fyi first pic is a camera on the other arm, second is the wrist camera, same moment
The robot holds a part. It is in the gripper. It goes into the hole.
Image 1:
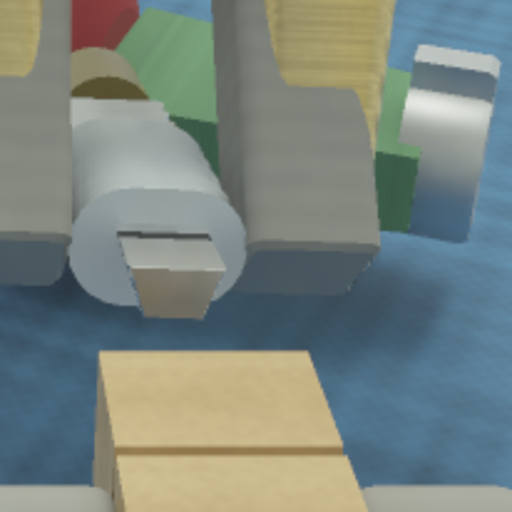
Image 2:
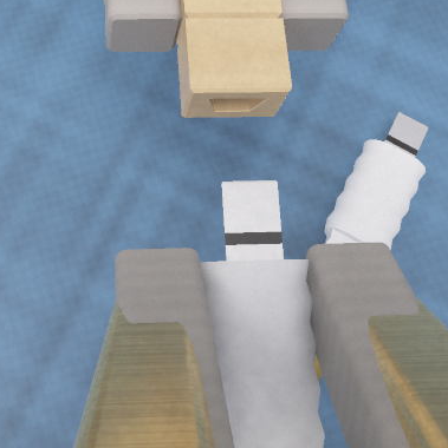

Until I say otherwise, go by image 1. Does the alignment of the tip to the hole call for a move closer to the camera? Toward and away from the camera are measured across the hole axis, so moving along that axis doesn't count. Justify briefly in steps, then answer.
Image 1: tip at [175, 293], hole at [197, 413]
Image 2: tip at [246, 182], hole at [235, 105]
Let g be the gap along the axis, d the offset away from image 1's camera, and s the offset to the right in image 1
s ≈ 0.5 mm
In image 1 it looks 7.8 mm out along the axis: 0.58 g - 0.82 d = 7.8
In image 2 it looks 9.1 mm out along the axis: 0.93 g + 0.32 d - 0.17 s = 9.1
Solving: g = 10.6 mm, d = -2.0 mm
Answer: No
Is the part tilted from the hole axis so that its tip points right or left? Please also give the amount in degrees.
3° right
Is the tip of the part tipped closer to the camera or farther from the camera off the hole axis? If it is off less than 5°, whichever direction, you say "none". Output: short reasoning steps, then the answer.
Tip at [175, 293]
50 mm back along its center line: [99, 102]
If it were straight, that would be at [104, 20]
The difference has a component of 75.7 px farther from the camera
At about 9.85 px/mm, that's 75.7 / 9.85 = 7.7 mm
Its rear end leans asin(7.7 / 50) = 9° that way, so its tip points closer to the camera
Answer: Closer
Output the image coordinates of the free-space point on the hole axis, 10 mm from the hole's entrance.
[175, 326]
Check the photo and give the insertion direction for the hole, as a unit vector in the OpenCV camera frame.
[0.00, 0.40, -0.92]
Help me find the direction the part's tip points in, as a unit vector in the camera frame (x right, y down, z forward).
[0.00, 0.25, -0.97]
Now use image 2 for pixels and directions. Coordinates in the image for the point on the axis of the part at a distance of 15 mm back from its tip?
[256, 317]
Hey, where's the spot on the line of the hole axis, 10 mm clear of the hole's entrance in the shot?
[242, 183]
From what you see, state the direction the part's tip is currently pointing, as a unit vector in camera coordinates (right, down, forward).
[-0.03, -0.96, 0.29]
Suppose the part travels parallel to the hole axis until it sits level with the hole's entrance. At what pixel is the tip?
[238, 98]
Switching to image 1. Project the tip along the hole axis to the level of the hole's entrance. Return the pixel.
[199, 383]
